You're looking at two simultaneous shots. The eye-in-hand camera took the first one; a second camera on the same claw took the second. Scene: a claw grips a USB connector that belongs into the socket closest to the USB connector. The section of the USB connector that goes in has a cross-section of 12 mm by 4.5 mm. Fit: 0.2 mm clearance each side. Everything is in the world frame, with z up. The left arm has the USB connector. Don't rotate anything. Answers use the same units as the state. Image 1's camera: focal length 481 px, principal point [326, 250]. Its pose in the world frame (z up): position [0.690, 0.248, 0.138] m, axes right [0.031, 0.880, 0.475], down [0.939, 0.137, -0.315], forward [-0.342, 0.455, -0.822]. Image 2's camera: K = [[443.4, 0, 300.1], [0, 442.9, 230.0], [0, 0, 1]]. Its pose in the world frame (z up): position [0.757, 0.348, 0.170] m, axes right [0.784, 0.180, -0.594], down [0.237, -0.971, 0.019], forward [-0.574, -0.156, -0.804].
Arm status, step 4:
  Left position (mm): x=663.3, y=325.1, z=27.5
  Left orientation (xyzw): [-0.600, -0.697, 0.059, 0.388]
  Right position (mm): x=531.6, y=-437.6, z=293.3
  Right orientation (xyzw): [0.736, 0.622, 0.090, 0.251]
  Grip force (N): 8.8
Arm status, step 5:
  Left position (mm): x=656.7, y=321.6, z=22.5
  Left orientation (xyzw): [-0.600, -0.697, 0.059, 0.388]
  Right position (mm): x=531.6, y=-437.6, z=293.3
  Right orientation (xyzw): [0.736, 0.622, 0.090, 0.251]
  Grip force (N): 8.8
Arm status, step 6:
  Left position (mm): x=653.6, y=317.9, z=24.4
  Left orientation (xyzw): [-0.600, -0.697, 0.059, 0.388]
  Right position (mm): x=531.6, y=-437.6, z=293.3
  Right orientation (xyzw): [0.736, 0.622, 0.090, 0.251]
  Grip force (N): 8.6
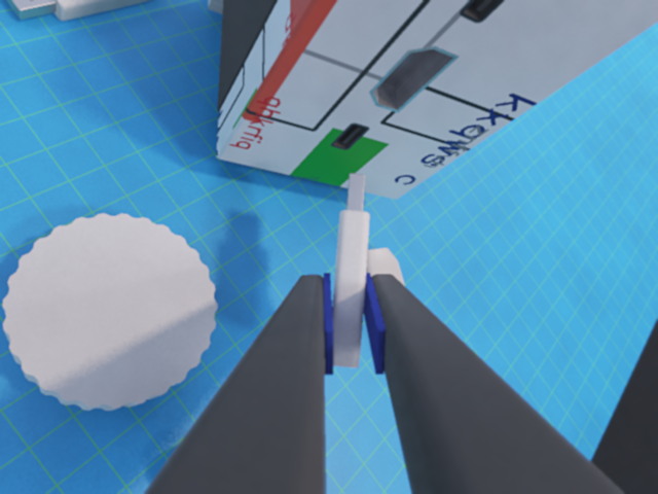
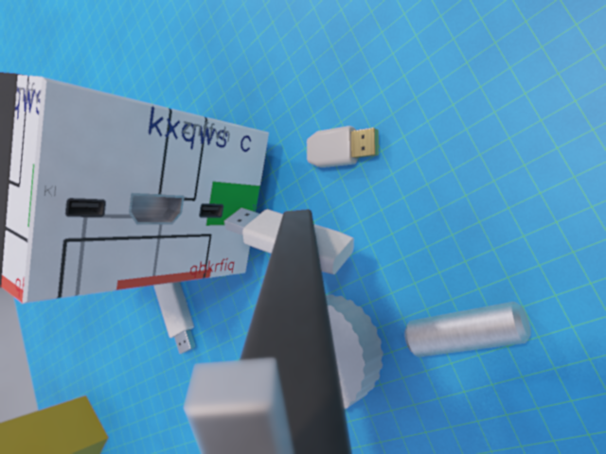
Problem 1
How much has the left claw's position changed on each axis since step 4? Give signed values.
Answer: x=-9.7, y=-7.2, z=-3.1
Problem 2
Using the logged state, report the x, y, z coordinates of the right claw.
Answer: x=531.6, y=-437.6, z=293.3
